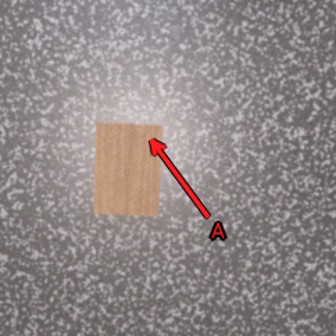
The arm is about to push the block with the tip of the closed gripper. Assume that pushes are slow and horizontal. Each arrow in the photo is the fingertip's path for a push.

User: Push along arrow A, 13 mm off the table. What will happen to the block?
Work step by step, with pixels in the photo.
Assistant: The push goes from (207, 216) to (152, 141).
In the photo, it goes mostly up.
The center of mass is at (128, 168).
The push's line passes right of the center of mass.
Pushing up, right of the center of mass, turns it counterclockwise.
Answer: It slides, and turns counterclockwise by about 25° (seen from above).
